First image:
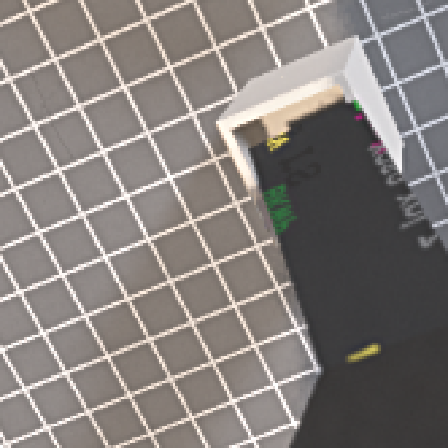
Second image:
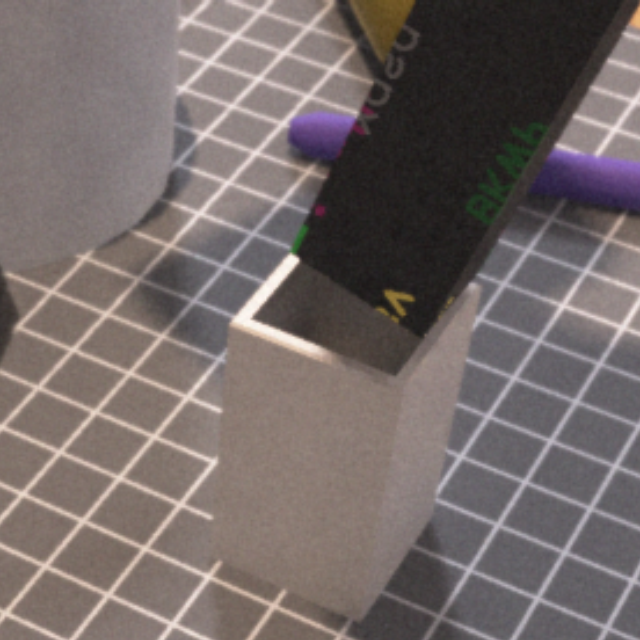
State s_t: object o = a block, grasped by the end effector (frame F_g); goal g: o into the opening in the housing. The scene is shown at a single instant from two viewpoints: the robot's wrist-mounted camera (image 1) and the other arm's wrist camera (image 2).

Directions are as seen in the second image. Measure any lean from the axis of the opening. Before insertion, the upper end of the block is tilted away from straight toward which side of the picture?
Right
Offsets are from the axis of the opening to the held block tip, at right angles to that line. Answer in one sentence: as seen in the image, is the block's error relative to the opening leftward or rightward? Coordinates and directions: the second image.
Its error is rightward.
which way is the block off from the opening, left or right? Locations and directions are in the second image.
right
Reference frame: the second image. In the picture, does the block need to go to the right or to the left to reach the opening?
It needs to go to the left.
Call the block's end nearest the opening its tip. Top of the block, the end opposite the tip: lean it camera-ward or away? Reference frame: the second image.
Camera-ward
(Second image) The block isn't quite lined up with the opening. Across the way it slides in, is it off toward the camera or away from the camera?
away
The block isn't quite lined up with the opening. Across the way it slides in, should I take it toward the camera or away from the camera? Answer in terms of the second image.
toward
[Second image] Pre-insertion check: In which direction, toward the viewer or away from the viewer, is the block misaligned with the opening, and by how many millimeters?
Away from the viewer, 1.7 mm
